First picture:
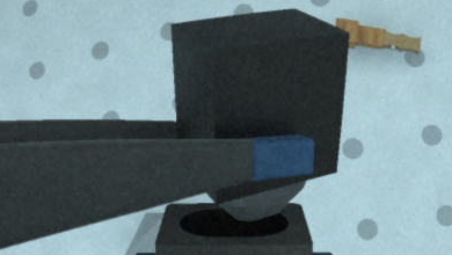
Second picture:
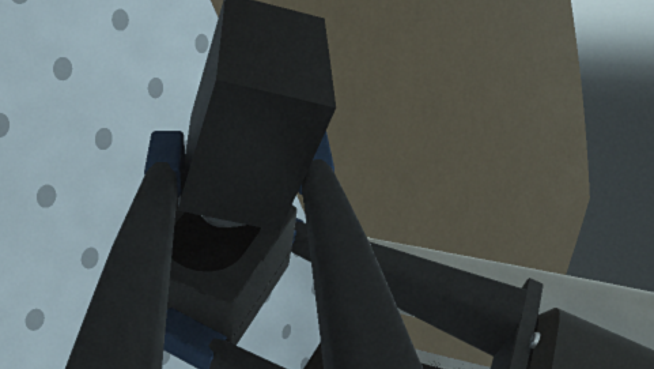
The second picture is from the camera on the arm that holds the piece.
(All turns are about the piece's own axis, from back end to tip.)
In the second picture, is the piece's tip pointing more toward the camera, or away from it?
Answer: Away
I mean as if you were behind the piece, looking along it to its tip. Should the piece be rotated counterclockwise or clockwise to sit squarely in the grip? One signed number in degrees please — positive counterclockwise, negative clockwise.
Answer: 3
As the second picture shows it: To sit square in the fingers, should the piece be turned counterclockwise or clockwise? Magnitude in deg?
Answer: 3 degrees counterclockwise
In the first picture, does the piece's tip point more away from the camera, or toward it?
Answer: Away
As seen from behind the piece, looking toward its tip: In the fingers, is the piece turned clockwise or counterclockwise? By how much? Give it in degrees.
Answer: 3 degrees clockwise
